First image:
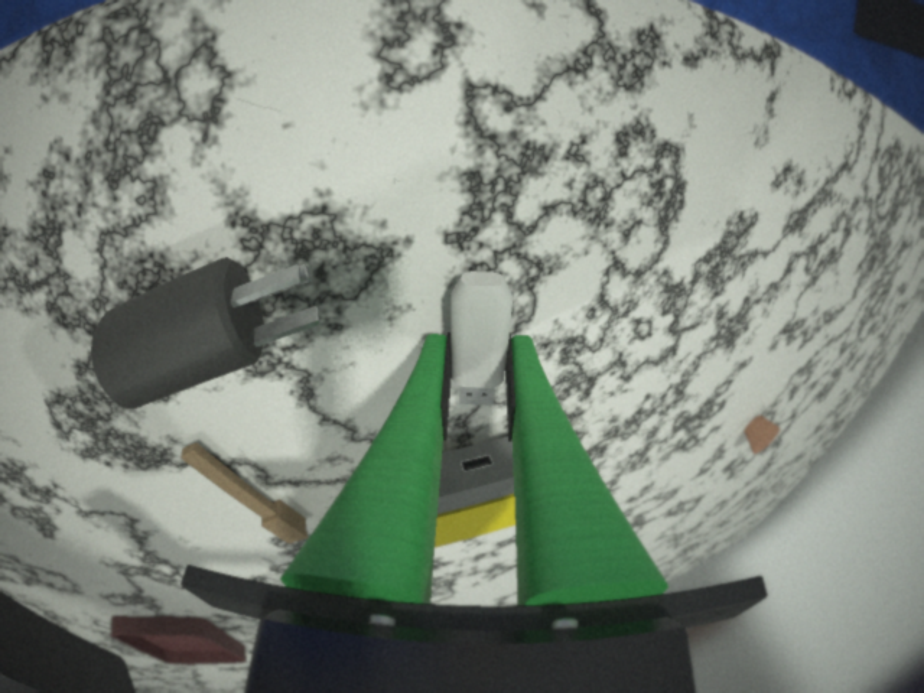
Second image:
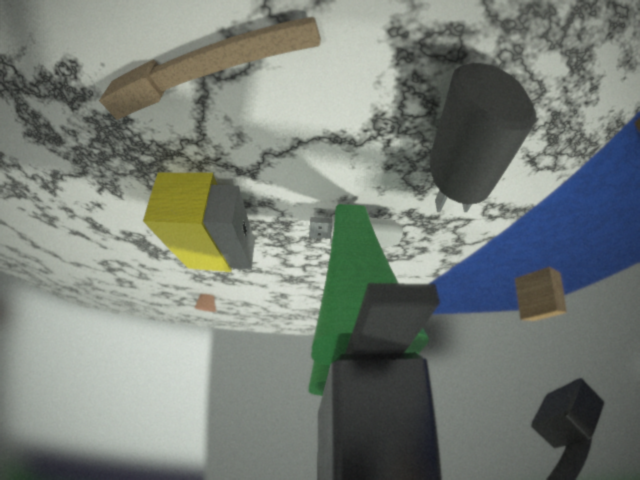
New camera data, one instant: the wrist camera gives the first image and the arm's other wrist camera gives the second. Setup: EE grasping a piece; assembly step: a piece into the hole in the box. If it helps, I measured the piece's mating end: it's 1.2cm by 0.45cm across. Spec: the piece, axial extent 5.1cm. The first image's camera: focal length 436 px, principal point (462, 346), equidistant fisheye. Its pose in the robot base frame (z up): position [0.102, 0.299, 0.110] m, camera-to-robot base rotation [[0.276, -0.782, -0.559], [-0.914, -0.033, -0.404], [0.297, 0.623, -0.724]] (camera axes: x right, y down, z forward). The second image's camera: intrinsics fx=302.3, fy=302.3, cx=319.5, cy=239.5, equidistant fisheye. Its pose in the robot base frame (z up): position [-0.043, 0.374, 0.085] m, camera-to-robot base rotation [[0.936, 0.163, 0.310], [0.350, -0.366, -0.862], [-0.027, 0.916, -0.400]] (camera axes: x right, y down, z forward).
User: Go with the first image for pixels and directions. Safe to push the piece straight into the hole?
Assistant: No. Turn the piece 19° counterclockwise, as seen from its tail end. Shift the piece 1.6 mm right and 2.7 mm closer to the camera. Then push it straight in.
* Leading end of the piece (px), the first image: (476, 400)
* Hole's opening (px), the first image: (476, 463)
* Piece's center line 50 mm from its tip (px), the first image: (482, 282)
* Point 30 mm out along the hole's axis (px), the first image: (480, 416)
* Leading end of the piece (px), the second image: (309, 227)
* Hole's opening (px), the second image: (244, 229)
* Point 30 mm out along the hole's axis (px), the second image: (298, 232)
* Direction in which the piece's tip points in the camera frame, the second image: [-1.00, -0.08, -0.04]
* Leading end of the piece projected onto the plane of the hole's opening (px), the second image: (245, 223)
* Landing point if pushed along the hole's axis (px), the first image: (473, 457)
